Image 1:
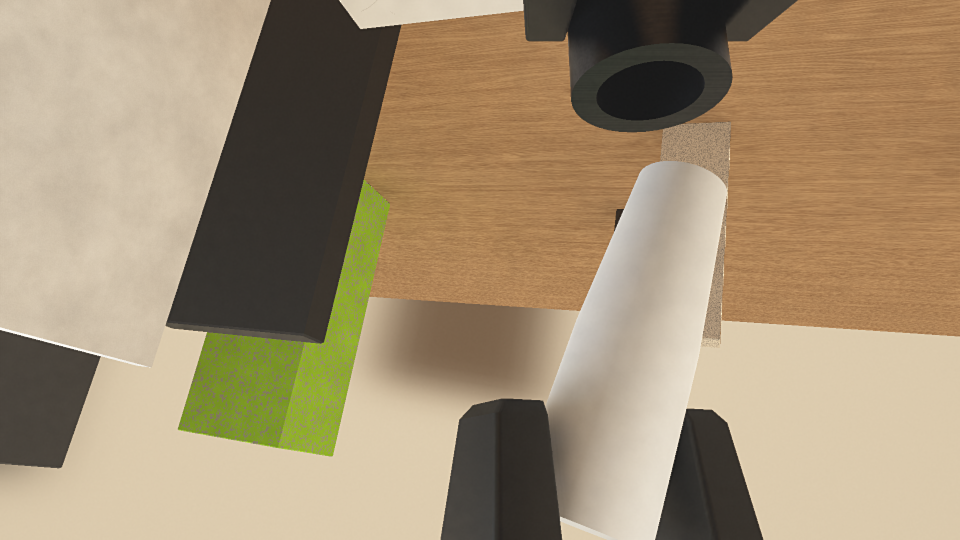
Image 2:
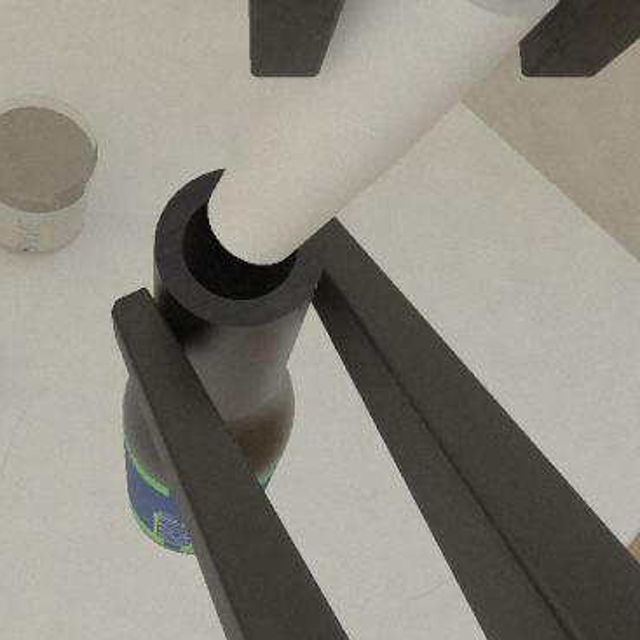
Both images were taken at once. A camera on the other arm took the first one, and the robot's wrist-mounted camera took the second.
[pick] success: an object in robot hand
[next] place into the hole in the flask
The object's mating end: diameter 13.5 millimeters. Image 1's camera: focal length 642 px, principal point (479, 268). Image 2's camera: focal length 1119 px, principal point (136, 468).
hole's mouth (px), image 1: (649, 92)
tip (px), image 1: (681, 186)
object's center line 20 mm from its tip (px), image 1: (635, 339)
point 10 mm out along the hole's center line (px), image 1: (655, 161)
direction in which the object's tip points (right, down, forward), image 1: [0.35, -0.88, 0.33]
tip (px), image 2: (253, 220)
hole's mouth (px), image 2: (240, 245)
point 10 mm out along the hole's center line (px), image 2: (247, 207)
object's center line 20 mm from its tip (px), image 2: (348, 105)
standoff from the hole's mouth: 15.3 mm
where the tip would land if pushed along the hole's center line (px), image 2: (241, 277)
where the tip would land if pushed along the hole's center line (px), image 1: (670, 76)
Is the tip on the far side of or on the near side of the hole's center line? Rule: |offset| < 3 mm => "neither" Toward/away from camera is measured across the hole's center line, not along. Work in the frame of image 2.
near side
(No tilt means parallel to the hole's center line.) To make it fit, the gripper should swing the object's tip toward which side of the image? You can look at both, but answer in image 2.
Right
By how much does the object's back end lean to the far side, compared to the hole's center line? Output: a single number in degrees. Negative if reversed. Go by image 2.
11
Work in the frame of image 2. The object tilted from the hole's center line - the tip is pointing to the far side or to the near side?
near side
